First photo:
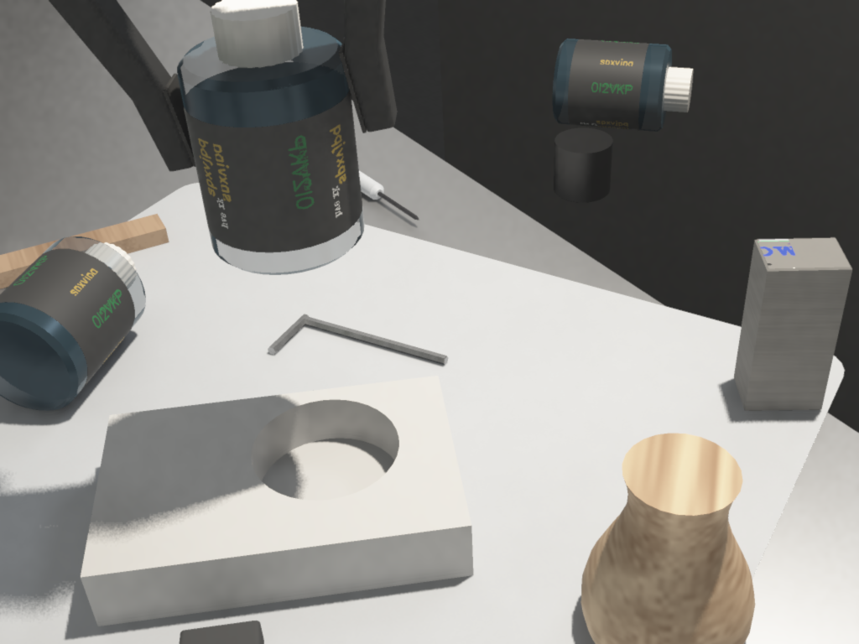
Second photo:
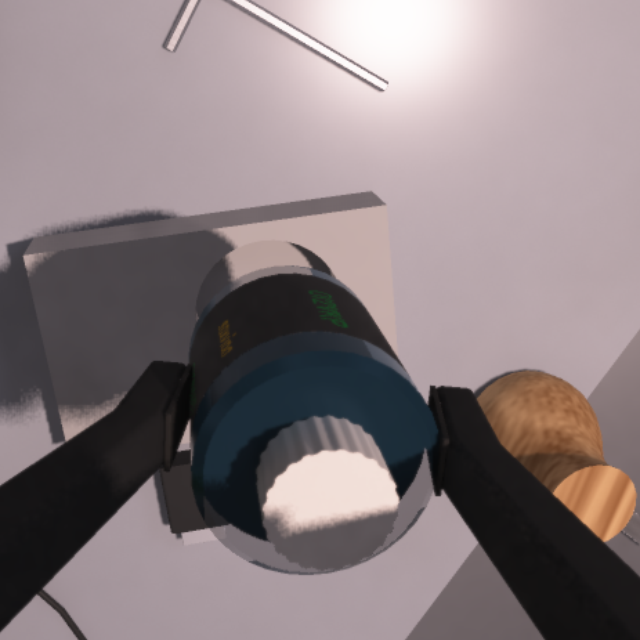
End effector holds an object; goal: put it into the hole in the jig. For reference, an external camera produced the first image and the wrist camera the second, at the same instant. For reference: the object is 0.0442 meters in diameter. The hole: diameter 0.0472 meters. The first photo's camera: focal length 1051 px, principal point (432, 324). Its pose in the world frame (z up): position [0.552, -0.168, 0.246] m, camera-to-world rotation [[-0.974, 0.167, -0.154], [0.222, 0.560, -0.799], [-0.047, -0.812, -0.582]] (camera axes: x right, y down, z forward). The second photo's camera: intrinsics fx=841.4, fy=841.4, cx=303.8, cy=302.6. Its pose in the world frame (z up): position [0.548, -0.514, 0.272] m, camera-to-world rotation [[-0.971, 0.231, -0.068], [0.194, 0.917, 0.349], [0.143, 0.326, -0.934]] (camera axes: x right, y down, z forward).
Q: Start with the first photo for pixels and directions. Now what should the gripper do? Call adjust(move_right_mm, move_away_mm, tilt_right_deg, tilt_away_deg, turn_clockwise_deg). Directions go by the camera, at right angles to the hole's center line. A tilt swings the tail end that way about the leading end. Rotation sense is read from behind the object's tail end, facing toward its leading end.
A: adjust(1.7, -14.8, 0, -1, 0)
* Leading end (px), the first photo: (289, 238)
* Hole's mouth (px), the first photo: (325, 447)
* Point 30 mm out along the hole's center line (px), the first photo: (314, 373)
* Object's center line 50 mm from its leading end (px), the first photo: (264, 74)
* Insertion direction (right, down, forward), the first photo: [0.05, 0.81, 0.58]
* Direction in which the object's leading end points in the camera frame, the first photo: [0.05, 0.82, 0.57]
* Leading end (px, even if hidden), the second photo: (283, 353)
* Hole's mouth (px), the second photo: (270, 311)
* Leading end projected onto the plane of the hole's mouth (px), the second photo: (256, 269)
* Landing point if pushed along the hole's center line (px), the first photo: (315, 418)
